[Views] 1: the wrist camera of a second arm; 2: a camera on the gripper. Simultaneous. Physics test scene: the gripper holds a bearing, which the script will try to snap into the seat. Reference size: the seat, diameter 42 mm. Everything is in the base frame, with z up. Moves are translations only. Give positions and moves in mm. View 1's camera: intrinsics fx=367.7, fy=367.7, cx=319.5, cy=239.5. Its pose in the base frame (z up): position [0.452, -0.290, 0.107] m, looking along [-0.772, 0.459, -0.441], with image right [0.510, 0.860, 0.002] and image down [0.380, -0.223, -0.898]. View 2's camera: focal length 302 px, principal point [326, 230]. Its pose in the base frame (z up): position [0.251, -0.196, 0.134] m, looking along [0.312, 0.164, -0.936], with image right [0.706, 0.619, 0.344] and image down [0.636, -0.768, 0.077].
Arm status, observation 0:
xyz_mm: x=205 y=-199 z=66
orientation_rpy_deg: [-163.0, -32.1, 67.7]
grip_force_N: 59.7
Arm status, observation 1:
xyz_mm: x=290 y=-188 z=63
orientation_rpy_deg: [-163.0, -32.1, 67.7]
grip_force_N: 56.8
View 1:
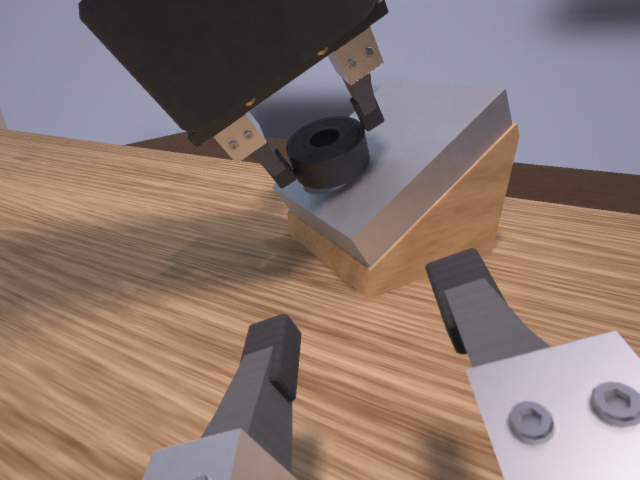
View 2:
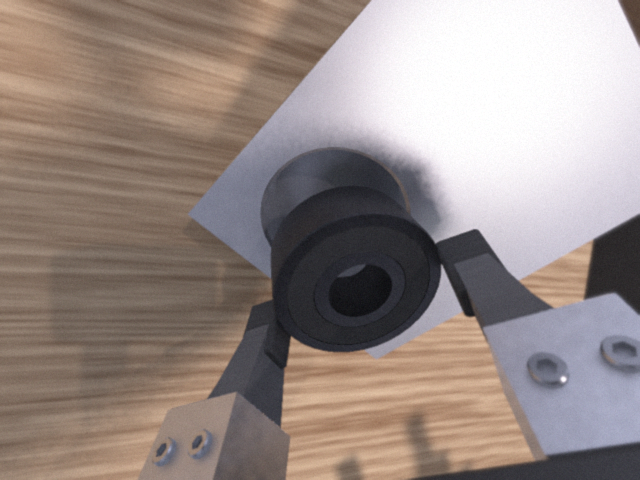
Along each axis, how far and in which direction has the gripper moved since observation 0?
x=85 y=11 z=-3
